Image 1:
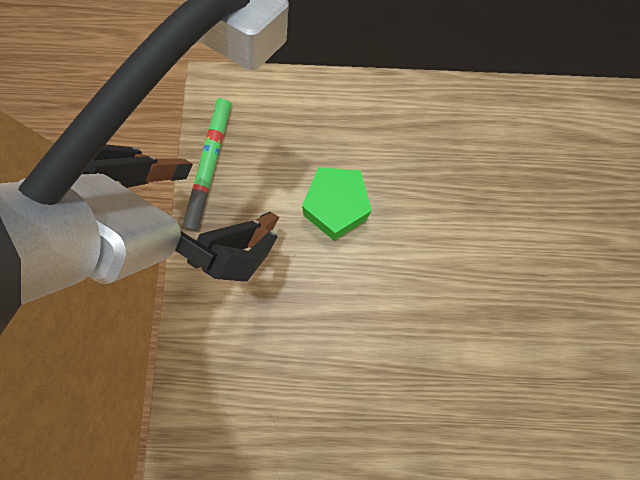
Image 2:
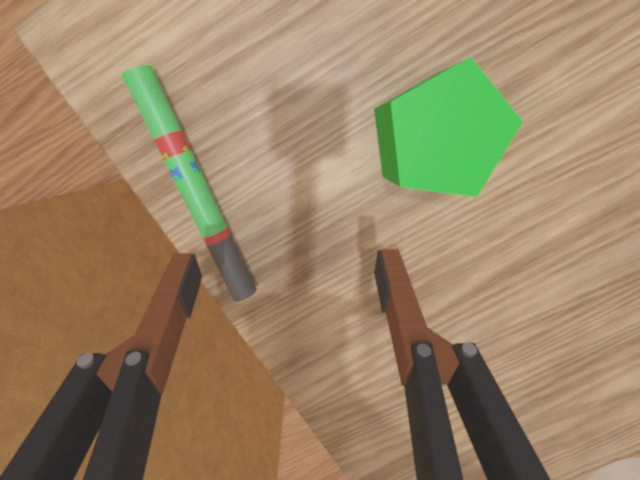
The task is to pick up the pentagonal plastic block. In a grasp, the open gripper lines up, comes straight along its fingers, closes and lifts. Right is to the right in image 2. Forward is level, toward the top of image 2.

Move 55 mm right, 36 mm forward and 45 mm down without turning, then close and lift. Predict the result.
A finger hits the pentagonal plastic block on the way in.

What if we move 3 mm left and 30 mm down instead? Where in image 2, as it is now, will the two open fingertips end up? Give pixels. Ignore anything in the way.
(211, 244) and (360, 241)

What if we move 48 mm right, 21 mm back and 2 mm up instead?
(305, 307) and (473, 303)

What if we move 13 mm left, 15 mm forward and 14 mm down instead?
(176, 224) and (343, 222)
